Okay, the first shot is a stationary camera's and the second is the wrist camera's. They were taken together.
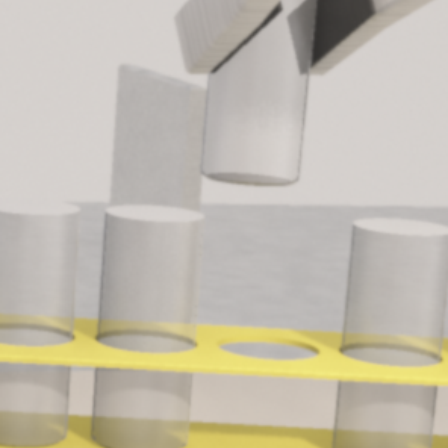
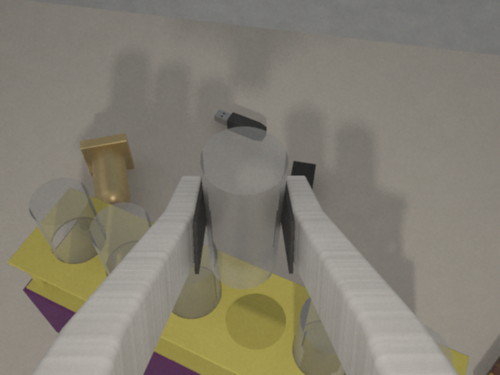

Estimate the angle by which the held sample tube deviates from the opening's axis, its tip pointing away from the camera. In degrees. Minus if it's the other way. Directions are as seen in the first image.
0
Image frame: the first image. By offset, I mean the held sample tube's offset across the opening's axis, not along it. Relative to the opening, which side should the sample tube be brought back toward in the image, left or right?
Right
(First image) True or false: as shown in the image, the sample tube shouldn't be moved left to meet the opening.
True
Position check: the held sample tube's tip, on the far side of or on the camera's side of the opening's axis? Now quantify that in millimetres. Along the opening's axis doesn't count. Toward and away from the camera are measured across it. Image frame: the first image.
2.7 mm to the far side
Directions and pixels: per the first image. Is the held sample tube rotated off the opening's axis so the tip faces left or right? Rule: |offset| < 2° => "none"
none
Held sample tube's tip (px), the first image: [249, 179]
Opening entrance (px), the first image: [268, 347]
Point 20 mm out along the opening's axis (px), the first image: [274, 270]
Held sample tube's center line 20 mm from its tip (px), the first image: [256, 100]
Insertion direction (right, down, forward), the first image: [-0.05, 0.97, 0.23]
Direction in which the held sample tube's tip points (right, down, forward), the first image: [-0.06, 0.97, 0.22]
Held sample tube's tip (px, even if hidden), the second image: [243, 259]
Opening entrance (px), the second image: [255, 319]
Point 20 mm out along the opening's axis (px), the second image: [256, 300]
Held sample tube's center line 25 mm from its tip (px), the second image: [243, 224]
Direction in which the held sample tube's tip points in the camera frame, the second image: [-0.02, 0.59, 0.81]
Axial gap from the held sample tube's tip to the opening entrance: 42.4 mm
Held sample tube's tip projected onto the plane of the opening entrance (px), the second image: [243, 305]
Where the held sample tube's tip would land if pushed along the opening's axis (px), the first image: [236, 342]
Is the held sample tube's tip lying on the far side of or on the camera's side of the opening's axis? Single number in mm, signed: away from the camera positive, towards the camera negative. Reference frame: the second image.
6.6
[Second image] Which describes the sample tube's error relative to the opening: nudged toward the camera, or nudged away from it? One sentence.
It's nudged away from the camera.
